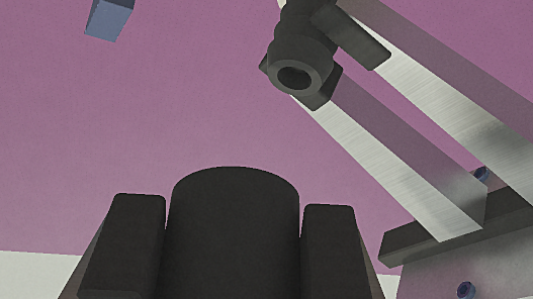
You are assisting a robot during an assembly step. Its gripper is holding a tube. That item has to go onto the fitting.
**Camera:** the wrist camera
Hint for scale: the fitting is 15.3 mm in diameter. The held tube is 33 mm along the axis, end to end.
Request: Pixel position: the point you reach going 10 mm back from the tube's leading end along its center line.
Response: (231, 258)
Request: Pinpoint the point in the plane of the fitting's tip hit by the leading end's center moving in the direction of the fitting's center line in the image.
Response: (281, 59)
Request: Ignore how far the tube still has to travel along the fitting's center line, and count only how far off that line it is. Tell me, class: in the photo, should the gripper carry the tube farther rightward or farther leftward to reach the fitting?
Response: It should carry it farther rightward.
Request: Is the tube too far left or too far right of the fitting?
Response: left
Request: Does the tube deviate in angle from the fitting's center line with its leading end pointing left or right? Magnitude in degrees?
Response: 13° left
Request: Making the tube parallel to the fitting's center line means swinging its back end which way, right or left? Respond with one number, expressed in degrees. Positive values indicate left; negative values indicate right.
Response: 13
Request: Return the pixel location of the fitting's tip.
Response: (294, 78)
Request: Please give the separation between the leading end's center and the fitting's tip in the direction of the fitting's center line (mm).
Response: 31.8
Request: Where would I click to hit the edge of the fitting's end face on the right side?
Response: (320, 86)
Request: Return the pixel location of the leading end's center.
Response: (236, 197)
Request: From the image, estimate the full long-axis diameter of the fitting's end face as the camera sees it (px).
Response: 55
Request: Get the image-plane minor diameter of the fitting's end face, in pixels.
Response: 35
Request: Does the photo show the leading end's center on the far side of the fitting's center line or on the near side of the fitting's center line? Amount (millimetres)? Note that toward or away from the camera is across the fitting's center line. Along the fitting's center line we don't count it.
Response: 4.7 mm to the near side
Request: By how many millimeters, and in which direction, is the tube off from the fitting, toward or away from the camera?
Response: 4.7 mm toward the camera
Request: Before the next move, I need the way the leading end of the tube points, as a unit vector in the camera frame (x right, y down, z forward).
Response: [0.01, -0.71, 0.70]
